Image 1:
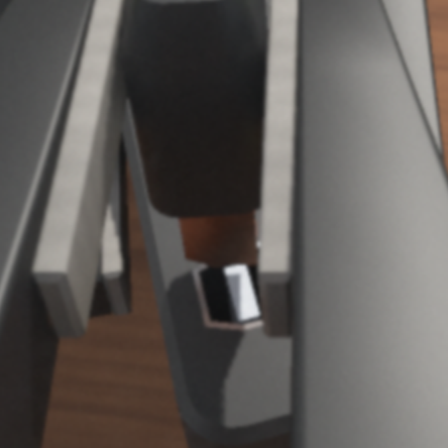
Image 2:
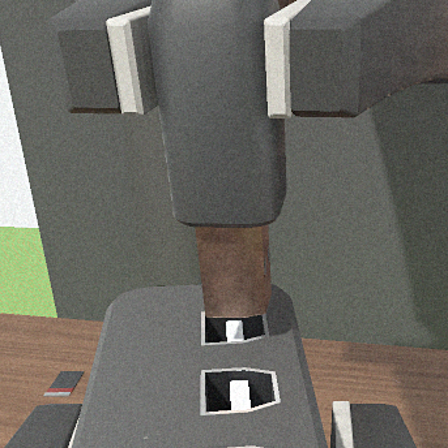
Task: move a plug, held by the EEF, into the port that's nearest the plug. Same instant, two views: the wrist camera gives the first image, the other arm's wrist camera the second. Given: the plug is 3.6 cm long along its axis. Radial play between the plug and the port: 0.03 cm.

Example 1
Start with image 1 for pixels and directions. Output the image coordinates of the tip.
(221, 235)
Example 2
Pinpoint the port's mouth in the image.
(241, 287)
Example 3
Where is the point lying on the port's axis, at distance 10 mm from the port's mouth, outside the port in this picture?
(234, 231)
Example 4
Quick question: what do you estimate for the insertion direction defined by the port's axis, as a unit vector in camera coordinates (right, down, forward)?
[0.03, 0.71, 0.71]
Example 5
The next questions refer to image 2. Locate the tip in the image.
(240, 304)
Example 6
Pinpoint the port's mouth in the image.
(234, 326)
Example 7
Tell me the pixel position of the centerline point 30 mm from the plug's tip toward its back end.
(217, 19)
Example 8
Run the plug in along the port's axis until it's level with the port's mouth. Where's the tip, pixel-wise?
(242, 338)
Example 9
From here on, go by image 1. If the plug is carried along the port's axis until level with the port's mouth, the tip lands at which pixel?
(225, 261)
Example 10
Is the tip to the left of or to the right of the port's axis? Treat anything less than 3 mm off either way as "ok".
ok
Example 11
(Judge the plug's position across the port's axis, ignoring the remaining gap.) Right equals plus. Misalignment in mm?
-1.3 mm
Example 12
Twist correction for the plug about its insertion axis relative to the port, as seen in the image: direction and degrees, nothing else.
counterclockwise 11°
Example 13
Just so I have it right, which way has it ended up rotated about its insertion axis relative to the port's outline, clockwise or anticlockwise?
Clockwise
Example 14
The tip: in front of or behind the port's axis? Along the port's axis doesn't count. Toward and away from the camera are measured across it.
Behind
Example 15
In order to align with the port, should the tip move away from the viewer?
No
